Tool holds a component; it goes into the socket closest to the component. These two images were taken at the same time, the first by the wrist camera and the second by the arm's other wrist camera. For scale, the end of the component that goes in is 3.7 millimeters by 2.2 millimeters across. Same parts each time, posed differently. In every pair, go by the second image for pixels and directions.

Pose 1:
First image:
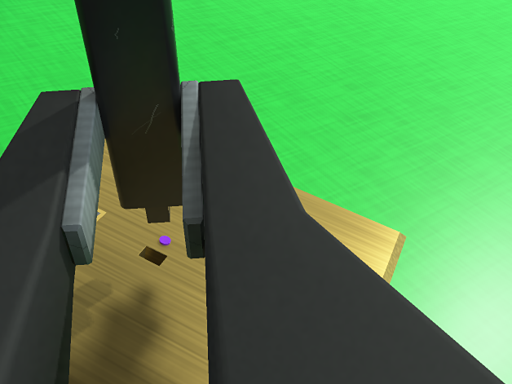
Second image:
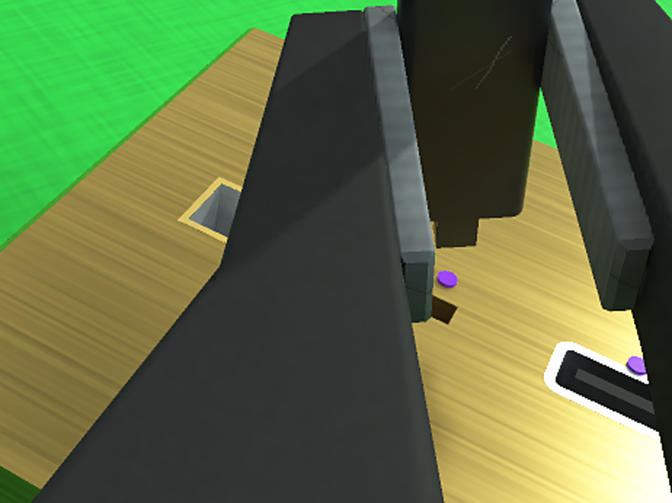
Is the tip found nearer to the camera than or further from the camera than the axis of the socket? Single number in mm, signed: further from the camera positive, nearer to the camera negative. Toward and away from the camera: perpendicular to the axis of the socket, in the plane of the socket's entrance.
0.0
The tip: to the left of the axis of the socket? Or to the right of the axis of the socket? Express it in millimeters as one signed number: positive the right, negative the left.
0.1
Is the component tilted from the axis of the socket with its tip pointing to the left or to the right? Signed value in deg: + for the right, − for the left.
8
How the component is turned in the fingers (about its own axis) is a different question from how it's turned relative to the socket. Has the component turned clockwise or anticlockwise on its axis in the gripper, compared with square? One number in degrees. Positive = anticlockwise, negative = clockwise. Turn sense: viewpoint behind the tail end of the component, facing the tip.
0
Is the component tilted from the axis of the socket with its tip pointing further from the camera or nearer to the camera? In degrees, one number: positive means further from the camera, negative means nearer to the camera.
15
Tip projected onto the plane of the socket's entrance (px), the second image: (432,306)

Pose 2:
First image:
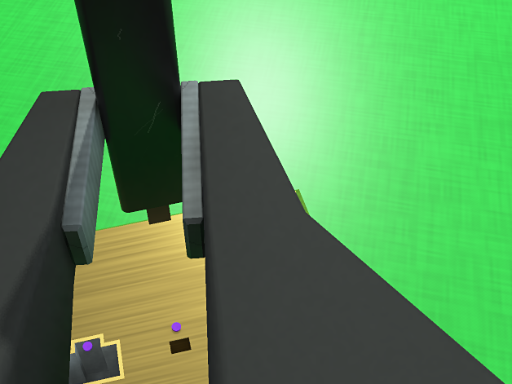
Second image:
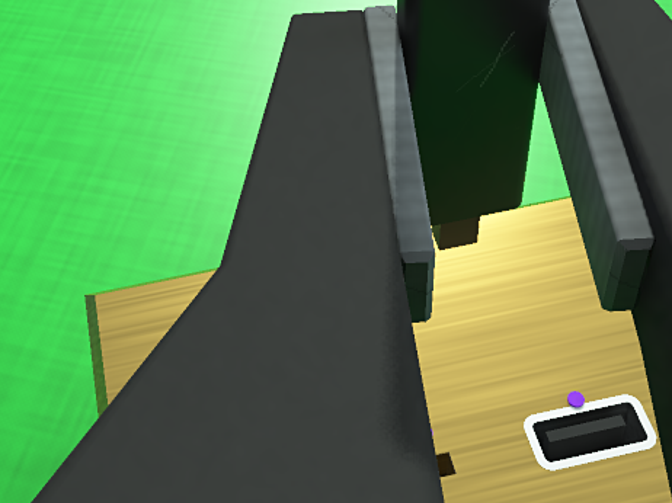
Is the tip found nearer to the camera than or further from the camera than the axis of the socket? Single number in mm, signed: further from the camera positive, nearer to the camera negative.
-0.1
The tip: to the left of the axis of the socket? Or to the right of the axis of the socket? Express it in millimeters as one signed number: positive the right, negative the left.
0.1
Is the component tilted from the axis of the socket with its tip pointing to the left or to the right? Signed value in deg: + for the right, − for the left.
0
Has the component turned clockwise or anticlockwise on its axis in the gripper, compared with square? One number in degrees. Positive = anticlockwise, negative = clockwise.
10
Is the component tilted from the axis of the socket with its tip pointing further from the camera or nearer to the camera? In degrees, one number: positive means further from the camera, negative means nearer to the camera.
0
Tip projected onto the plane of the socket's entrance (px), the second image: (435,467)

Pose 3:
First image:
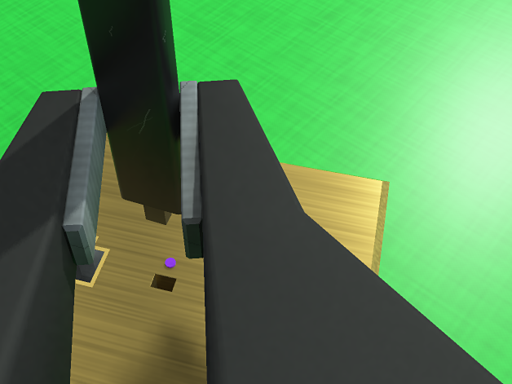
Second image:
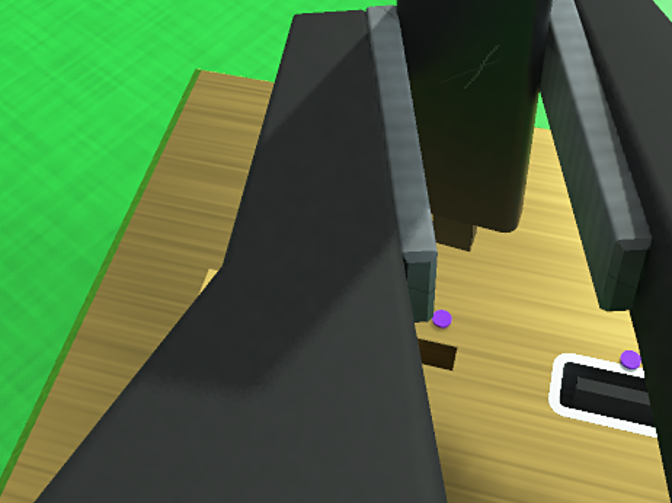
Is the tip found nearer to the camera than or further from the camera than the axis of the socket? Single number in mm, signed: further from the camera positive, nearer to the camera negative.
0.6
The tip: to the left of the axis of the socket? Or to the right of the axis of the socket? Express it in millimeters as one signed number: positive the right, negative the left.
1.0
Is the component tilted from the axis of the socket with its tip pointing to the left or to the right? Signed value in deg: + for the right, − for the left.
0
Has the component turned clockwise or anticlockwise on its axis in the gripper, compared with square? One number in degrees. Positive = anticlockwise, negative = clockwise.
-23
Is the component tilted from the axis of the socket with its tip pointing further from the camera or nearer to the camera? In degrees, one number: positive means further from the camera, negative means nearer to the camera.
0
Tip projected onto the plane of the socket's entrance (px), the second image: (444,350)

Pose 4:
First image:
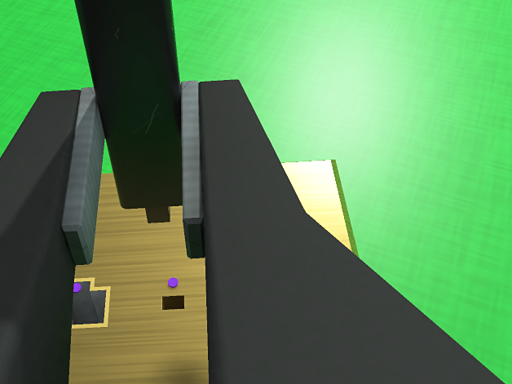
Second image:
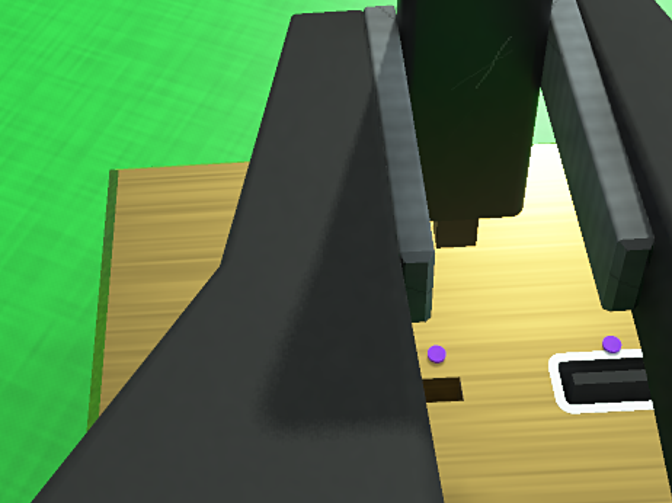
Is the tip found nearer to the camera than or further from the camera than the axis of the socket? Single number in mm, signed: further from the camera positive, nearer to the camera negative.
0.0
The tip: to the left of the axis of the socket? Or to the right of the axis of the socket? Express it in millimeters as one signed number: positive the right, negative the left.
0.0
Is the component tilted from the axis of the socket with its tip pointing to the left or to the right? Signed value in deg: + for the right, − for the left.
0
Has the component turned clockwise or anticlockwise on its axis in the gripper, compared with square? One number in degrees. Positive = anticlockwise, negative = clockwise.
0
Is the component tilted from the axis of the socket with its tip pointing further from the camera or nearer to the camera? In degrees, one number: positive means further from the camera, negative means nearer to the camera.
0
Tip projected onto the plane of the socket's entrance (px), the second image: (441,389)
